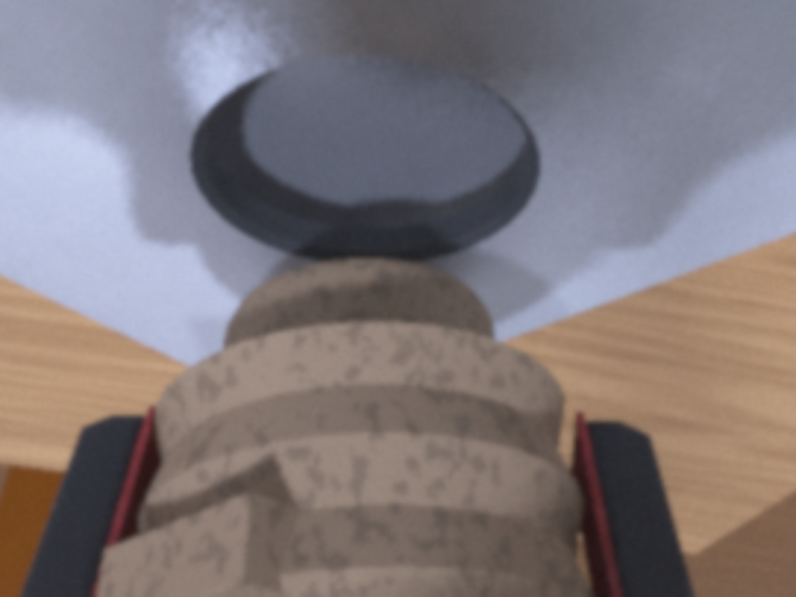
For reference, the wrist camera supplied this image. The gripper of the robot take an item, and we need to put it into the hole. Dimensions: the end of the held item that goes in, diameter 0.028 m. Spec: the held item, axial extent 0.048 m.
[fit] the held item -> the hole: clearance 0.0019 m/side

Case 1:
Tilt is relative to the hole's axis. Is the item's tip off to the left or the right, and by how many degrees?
The left, 3°
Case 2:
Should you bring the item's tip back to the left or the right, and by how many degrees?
The right, 3°
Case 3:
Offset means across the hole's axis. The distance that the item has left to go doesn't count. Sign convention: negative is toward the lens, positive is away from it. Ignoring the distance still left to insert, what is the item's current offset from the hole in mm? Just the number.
19.4
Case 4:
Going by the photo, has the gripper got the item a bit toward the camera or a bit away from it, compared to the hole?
A bit away from the camera, 19.4 mm.
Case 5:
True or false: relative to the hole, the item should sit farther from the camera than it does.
False
